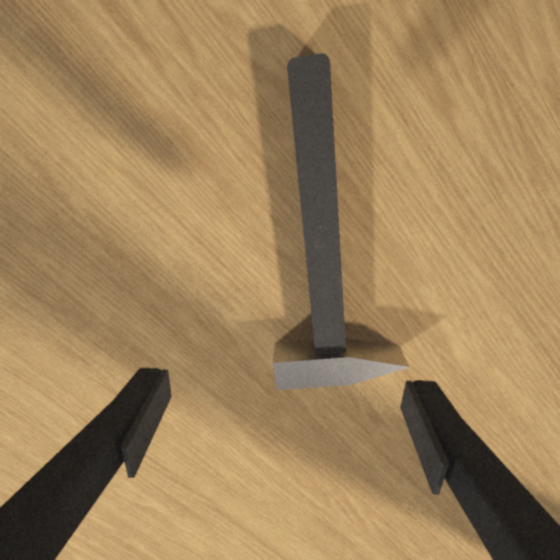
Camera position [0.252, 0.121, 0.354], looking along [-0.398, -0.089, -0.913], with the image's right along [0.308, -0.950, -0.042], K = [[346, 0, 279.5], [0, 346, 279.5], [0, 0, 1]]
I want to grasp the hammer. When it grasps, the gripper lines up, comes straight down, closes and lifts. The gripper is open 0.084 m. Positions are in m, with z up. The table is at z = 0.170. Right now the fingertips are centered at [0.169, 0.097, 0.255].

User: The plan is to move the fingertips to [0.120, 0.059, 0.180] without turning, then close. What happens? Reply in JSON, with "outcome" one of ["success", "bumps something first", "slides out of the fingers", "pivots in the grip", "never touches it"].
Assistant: {"outcome": "slides out of the fingers"}

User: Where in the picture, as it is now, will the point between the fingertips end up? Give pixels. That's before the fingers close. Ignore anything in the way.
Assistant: [321, 379]

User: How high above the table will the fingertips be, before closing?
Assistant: 0.010 m

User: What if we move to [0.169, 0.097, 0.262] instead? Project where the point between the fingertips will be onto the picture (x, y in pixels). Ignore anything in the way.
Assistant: [284, 401]

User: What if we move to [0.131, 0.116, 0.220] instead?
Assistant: [225, 385]

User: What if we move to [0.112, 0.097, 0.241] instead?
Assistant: [247, 457]

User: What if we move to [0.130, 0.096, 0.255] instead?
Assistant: [255, 458]

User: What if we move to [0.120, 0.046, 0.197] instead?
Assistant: [344, 405]

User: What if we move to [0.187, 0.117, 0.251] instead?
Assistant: [246, 324]

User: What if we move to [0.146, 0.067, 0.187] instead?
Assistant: [324, 349]

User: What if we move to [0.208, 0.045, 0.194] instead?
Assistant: [413, 271]
